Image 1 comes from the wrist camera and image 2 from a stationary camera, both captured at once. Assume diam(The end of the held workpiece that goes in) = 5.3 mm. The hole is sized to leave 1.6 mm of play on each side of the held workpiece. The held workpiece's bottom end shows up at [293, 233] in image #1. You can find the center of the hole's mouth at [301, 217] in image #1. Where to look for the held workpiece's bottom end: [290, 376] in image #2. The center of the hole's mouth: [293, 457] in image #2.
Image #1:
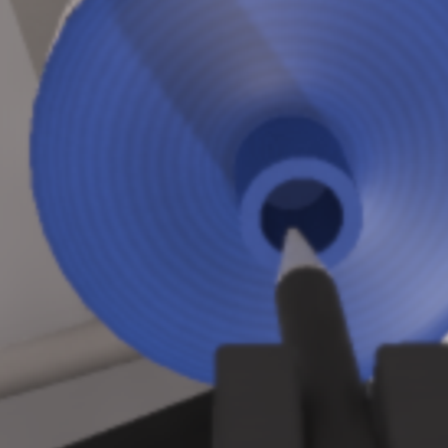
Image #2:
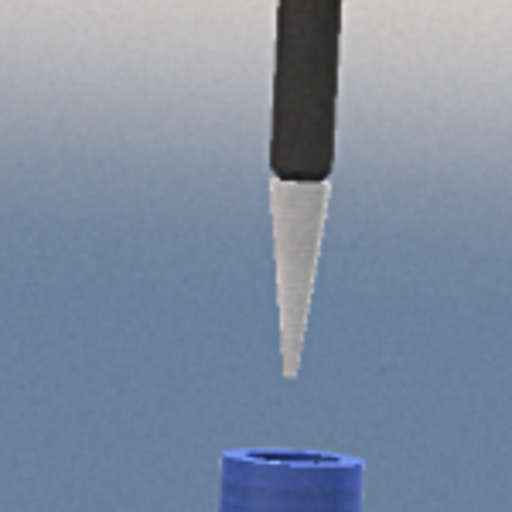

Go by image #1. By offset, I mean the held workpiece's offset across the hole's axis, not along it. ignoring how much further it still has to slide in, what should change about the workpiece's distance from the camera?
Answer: make it farther
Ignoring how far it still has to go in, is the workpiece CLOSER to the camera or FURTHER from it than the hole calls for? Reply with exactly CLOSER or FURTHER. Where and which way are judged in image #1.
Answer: CLOSER
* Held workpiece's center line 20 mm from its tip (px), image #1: [308, 303]
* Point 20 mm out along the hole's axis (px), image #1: [317, 283]
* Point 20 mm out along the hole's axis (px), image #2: [306, 228]
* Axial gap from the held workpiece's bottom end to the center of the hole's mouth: 7 mm
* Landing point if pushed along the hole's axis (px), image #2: [285, 458]
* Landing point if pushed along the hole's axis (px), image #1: [288, 211]
